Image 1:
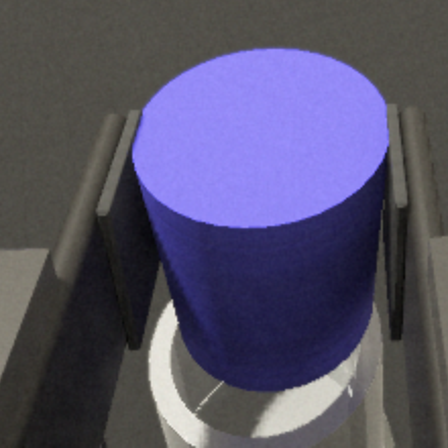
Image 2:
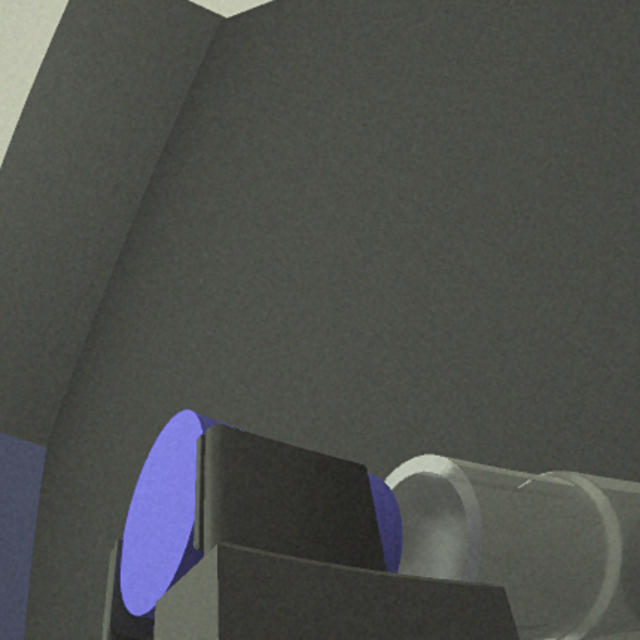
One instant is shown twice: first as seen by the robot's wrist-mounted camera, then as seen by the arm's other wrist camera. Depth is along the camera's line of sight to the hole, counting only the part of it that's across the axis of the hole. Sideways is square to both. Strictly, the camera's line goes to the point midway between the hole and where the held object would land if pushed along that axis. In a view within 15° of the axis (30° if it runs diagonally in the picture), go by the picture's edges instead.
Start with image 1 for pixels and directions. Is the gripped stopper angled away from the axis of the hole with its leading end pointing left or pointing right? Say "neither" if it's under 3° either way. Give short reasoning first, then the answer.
Leading end at [277, 296]
30 mm back along its center line: [263, 130]
If it were straight, that would be at [255, 133]
The difference has a component of 8.3 px right
At about 8.69 px/mm, that's 8.3 / 8.69 = 1.0 mm
Its rear end leans asin(1.0 / 30) = 2° that way, so its leading end points left
So: neither

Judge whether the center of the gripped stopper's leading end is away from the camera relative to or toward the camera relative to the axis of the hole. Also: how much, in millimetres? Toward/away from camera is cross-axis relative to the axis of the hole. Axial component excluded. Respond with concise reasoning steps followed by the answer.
Image 1: leading end at [277, 296], hole at [266, 338]
Image 2: leading end at [348, 554], hole at [411, 550]
Let g be the gap along the axis, d the offset away from image 1's camera, and s the offset to the right in image 1
s ≈ 2.2 mm
In image 1 it looks 4.7 mm out along the axis: 0.56 g + 0.83 d - 0.01 s = 4.7
In image 2 it looks 9.5 mm out along the axis: 0.79 g + 0.42 d - 0.43 s = 9.5
Solving: g = 15.9 mm, d = -5.0 mm
So: Toward, 5.0 mm

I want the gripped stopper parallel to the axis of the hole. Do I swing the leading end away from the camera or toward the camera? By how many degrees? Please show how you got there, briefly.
If it were straight, the gripped stopper would be seen about 36° from end-on
It's seen about 37° from end-on
Its rear end leans 37 - 36 = 1° away from the camera, so its leading end points toward the camera
So: Away, 1°

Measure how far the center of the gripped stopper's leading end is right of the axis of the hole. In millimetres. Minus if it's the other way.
2.2
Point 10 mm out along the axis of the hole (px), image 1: [260, 296]
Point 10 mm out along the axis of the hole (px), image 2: [363, 544]
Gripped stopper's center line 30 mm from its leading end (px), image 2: [162, 512]
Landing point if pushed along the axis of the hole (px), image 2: [428, 563]
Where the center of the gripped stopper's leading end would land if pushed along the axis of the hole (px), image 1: [285, 365]

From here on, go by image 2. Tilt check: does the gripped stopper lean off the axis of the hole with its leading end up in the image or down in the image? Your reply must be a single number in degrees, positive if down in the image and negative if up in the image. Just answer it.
2
